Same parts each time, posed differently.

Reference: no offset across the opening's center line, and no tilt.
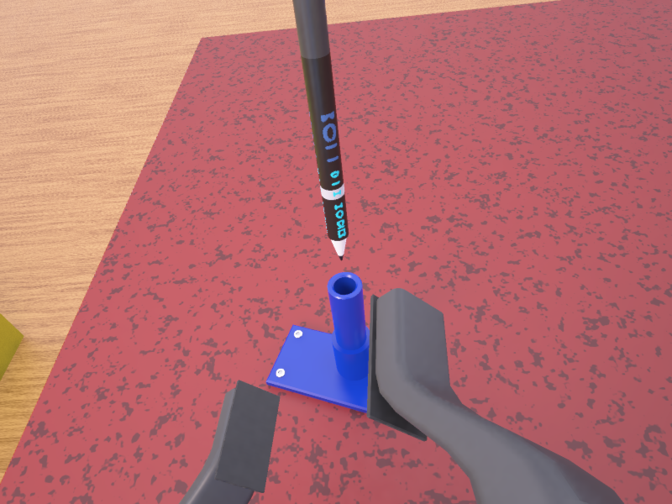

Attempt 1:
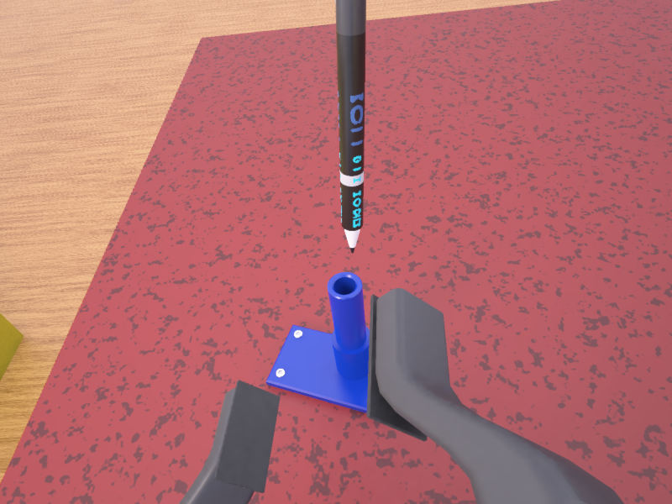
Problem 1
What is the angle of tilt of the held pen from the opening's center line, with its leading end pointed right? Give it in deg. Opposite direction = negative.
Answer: -4

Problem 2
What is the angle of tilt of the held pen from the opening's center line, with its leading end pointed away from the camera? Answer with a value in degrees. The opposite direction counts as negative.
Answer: -3

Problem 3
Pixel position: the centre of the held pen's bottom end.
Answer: (352, 252)

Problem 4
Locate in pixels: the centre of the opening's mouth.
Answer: (344, 284)

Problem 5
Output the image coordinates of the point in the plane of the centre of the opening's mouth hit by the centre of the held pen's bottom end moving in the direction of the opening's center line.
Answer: (355, 282)

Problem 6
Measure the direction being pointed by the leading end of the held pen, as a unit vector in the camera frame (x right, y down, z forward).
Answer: [0.03, 0.72, 0.69]

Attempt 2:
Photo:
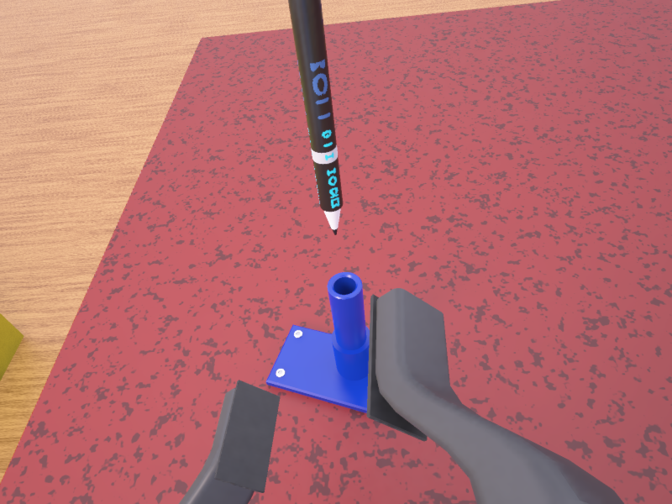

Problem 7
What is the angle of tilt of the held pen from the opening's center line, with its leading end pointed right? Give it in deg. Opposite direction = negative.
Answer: 0

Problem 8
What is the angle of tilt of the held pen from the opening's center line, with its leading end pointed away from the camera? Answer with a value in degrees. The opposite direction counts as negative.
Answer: 0

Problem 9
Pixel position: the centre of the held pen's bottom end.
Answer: (335, 234)

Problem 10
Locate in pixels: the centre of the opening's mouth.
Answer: (344, 284)

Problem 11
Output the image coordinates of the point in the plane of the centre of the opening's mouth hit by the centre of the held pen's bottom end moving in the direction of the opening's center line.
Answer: (342, 288)

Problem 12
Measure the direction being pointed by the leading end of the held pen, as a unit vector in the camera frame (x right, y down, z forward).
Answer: [0.09, 0.68, 0.72]

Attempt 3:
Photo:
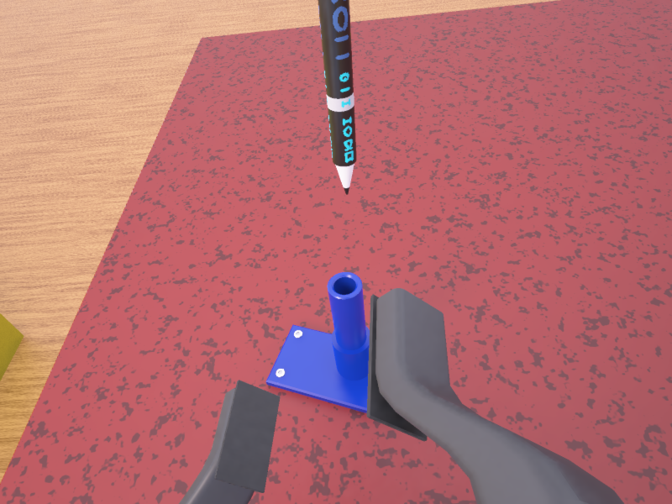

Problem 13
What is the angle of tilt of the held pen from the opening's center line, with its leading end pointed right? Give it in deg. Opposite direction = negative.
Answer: -1

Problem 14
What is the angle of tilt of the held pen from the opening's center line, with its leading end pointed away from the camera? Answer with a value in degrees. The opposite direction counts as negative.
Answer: 0

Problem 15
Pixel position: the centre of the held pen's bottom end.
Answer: (346, 194)

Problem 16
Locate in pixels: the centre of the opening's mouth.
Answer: (344, 284)

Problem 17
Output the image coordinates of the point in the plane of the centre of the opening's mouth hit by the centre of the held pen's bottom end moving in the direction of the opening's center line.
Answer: (355, 277)

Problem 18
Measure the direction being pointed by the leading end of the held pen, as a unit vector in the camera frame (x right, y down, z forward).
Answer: [0.07, 0.68, 0.73]

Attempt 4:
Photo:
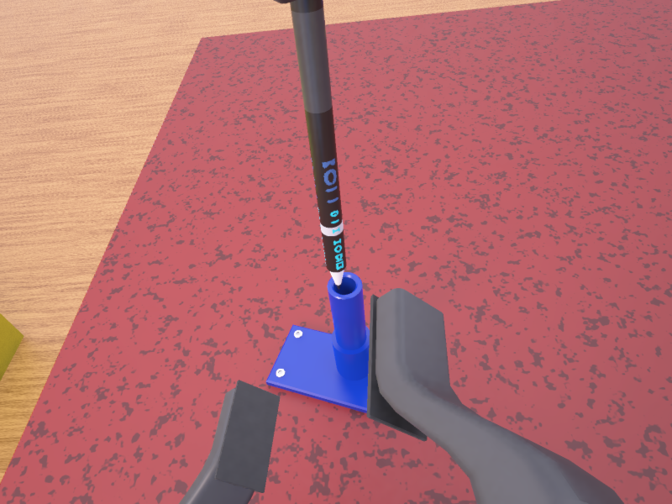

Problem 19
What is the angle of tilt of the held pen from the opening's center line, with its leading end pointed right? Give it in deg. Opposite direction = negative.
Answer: -1

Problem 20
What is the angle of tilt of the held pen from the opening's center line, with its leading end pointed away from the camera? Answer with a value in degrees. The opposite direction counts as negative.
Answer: 0

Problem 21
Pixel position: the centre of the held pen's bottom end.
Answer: (338, 288)

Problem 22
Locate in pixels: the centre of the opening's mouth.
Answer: (344, 284)

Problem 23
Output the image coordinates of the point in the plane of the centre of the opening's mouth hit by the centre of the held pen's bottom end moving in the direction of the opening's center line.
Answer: (339, 291)

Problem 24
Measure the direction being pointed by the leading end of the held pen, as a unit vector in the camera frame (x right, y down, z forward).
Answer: [0.08, 0.68, 0.73]

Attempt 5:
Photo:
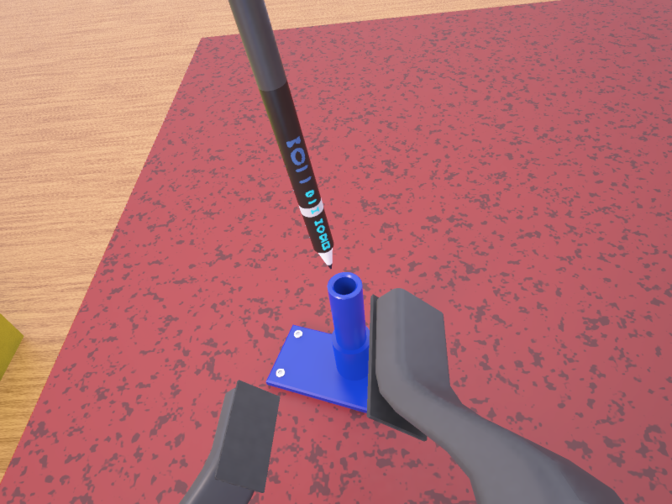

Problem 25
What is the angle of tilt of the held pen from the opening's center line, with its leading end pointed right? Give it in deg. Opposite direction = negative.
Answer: 5

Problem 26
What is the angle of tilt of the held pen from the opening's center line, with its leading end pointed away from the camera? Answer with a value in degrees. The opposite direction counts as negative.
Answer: 3

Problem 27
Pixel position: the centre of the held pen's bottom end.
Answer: (330, 268)

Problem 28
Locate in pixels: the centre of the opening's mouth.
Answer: (344, 284)

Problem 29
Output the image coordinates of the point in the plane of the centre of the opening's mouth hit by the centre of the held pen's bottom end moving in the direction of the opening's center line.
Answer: (333, 287)

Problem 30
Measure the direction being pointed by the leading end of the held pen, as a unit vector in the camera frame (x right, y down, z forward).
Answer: [0.18, 0.62, 0.76]

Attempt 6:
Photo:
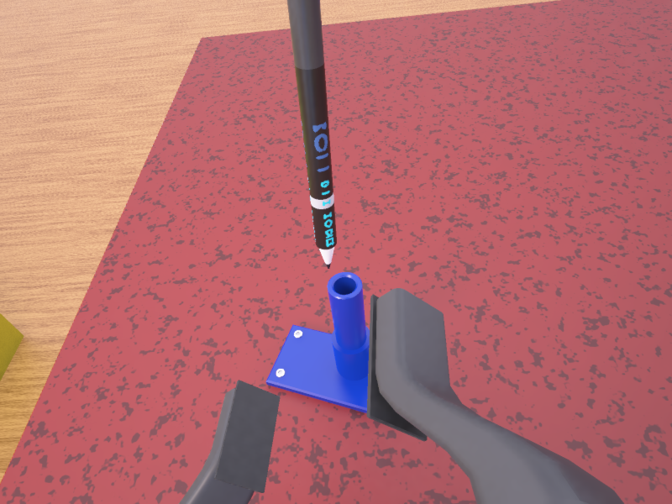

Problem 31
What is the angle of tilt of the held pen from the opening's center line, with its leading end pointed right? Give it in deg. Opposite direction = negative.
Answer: -2

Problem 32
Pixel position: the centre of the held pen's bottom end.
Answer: (328, 268)

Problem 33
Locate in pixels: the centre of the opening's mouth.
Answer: (344, 284)

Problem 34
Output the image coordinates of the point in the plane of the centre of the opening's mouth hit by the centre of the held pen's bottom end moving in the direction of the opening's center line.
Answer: (332, 290)

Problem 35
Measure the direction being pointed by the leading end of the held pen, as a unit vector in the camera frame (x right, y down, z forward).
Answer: [0.05, 0.69, 0.73]

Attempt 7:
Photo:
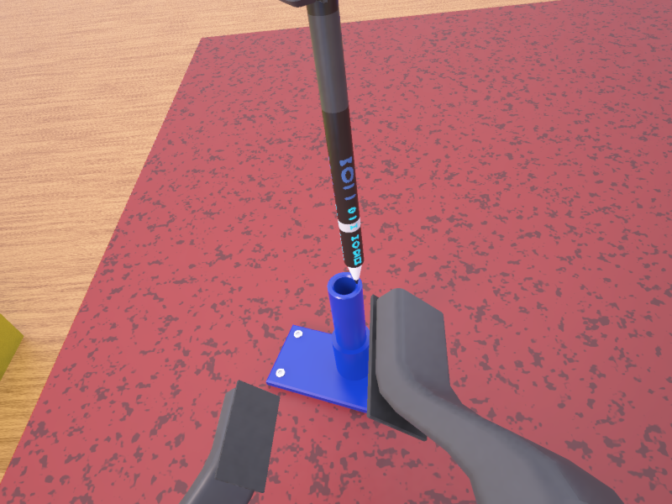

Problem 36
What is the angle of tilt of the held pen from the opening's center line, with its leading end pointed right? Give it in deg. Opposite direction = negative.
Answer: 1

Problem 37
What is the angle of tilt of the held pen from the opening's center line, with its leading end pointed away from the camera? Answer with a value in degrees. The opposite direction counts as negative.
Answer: 1

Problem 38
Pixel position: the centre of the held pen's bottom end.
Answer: (356, 283)

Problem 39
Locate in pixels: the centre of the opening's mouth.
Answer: (344, 284)

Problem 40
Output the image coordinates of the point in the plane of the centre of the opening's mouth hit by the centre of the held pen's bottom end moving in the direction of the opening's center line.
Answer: (356, 283)

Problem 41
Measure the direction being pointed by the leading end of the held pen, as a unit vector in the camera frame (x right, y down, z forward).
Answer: [0.11, 0.67, 0.73]
